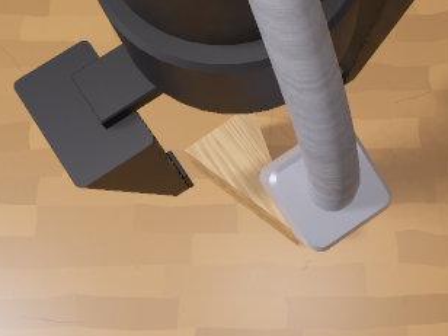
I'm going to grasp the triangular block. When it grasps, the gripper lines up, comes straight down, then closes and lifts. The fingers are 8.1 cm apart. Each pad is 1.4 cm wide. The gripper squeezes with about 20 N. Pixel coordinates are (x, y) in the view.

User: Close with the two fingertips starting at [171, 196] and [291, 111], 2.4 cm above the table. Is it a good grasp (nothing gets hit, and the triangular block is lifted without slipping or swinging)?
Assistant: Yes.
